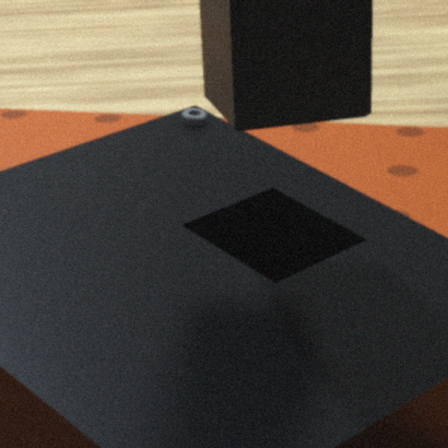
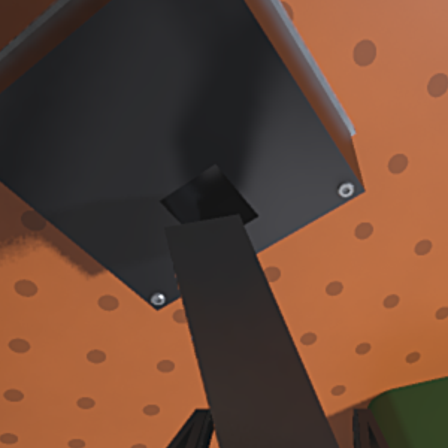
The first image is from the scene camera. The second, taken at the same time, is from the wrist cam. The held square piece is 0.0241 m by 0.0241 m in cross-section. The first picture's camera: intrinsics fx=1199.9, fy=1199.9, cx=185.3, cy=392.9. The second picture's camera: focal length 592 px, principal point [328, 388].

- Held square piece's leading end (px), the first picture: [284, 108]
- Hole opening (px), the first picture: [274, 232]
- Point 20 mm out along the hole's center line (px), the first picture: [286, 137]
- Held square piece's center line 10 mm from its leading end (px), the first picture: [283, 52]
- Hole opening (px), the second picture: [210, 209]
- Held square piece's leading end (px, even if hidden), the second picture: [207, 251]
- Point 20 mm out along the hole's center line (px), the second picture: [209, 243]
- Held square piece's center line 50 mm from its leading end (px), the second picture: [239, 347]
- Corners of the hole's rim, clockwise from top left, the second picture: [158, 201], [215, 164], [259, 216], [205, 248]
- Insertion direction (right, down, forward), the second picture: [-0.11, -0.78, 0.62]
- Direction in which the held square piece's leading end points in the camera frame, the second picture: [-0.31, -0.69, 0.66]
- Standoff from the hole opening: 26 mm
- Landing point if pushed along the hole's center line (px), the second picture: [208, 206]
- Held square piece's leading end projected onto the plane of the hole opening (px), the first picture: [269, 233]

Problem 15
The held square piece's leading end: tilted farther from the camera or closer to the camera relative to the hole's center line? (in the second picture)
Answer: Farther

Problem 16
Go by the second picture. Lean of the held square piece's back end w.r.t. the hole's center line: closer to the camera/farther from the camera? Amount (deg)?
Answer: Closer, 7 degrees

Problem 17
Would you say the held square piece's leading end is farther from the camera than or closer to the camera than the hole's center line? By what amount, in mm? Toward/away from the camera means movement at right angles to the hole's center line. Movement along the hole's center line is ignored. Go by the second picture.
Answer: Closer, 1 mm

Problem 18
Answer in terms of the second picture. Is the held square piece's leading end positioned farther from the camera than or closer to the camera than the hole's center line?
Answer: Closer

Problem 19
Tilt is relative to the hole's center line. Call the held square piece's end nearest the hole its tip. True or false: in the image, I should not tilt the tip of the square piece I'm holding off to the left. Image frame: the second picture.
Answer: True

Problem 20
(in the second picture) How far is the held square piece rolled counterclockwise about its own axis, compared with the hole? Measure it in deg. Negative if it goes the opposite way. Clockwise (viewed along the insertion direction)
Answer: -31

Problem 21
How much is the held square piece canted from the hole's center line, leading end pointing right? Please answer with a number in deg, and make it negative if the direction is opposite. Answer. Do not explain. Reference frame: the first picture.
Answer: 8

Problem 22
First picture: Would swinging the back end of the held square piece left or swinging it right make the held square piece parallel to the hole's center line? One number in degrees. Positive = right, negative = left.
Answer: 8

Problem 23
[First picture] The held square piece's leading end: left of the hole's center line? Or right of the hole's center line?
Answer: Left

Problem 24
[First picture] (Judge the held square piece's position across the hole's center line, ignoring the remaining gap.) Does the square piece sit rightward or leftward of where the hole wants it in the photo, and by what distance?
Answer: Leftward, 1 mm
